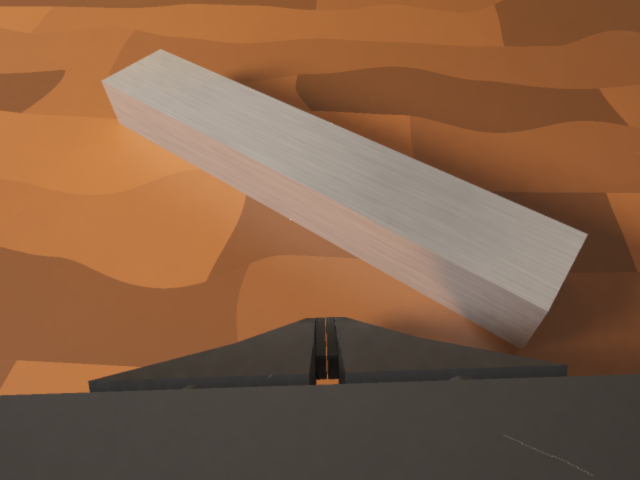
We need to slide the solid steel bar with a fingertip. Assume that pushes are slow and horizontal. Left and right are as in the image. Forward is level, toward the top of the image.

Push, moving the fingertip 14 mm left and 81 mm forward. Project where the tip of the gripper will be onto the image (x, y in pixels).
[287, 135]

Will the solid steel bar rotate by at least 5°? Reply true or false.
false

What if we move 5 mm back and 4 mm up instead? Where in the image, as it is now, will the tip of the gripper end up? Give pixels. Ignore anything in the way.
[325, 336]

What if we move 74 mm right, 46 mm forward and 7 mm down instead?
[546, 212]

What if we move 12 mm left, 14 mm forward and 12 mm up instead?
[279, 257]
